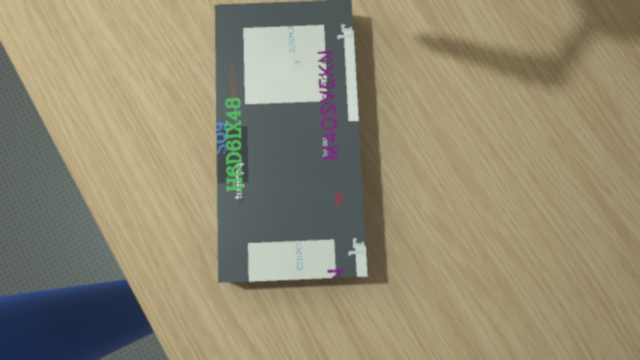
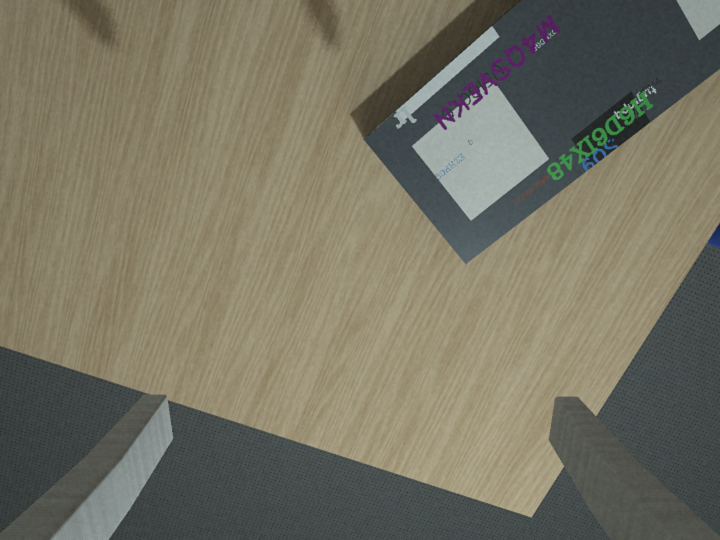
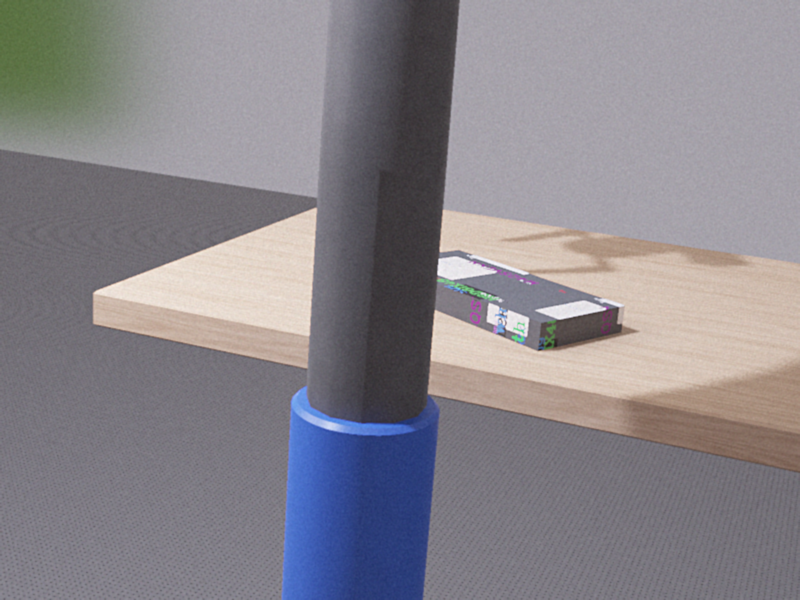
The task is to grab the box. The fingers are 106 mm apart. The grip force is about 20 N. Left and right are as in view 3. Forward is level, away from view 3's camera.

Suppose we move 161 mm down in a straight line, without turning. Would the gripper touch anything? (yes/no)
no
